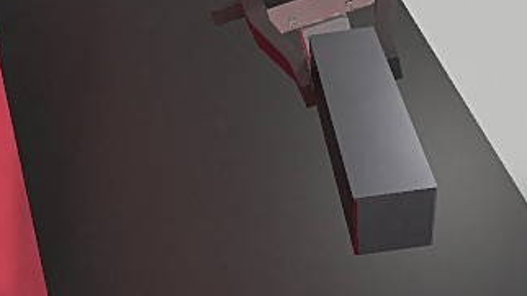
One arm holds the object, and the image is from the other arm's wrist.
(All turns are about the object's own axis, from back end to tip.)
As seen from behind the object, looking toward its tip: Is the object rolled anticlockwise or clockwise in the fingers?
Anticlockwise

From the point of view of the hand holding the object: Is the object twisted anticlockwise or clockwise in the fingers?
Anticlockwise
